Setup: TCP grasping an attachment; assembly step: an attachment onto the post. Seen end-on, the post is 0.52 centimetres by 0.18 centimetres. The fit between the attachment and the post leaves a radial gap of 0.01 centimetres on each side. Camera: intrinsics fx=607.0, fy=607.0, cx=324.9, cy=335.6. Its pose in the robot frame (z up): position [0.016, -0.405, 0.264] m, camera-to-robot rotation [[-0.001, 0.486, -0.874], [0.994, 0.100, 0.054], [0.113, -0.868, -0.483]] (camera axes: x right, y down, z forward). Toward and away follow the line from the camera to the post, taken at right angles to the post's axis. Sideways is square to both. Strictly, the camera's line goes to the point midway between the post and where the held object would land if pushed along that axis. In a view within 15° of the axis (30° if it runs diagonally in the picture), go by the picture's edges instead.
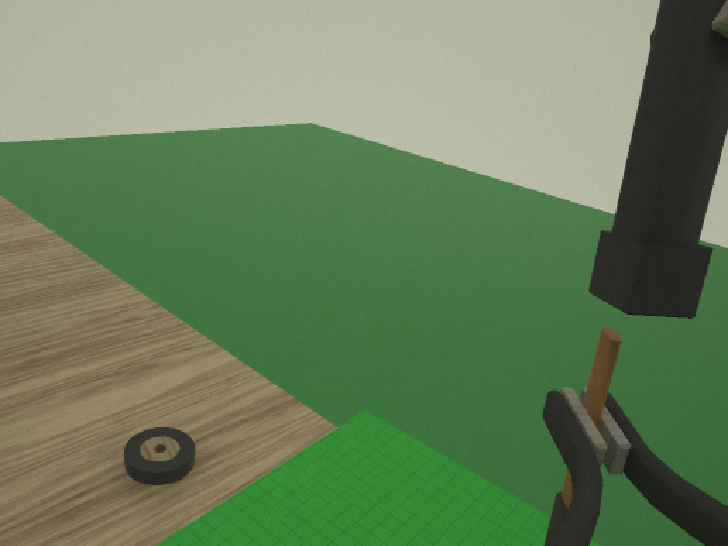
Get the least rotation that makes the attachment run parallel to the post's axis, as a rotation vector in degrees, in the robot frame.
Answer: [4, 11, 1]
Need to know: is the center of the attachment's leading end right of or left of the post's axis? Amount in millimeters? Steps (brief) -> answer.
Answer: Leading end at [637, 304], post at [611, 333]
Gap along the axis ≈ 7.5 mm
Pushed straight on, it lands at [626, 347]
Its miss has a component of 17.5 px right
Scale that way ≈ 6.78 px/mm
Offset = 17.5 / 6.78 = 2.6 mm
=> Right, 2.6 mm
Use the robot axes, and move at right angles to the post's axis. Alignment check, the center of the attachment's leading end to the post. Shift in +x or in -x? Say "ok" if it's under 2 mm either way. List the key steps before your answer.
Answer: Move right ≈ -2.6 mm, along [0.48, 0.87, 0.10]
Move away from the camera ≈ 3.8 mm, along [-0.88, 0.48, 0.05]
x: -2.6 × 0.48 + 3.8 × -0.88 = -4.6 mm
=> -x
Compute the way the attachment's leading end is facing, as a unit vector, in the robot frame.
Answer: [0.19, 0.04, -0.98]
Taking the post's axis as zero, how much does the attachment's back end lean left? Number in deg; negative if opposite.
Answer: 2
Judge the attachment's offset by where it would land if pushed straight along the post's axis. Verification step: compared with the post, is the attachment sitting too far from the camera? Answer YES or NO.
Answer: NO
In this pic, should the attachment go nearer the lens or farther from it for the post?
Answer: Farther
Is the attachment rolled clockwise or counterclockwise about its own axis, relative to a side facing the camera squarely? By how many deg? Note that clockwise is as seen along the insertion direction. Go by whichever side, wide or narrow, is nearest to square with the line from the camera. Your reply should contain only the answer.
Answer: Counterclockwise, 29°
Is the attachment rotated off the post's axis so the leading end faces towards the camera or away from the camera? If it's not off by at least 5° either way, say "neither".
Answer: Towards
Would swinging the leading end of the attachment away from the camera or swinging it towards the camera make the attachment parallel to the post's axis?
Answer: Away
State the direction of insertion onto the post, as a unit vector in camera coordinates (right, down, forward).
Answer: [0.00, 0.88, 0.48]
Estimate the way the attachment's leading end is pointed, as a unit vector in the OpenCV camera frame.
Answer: [-0.07, 0.95, 0.31]
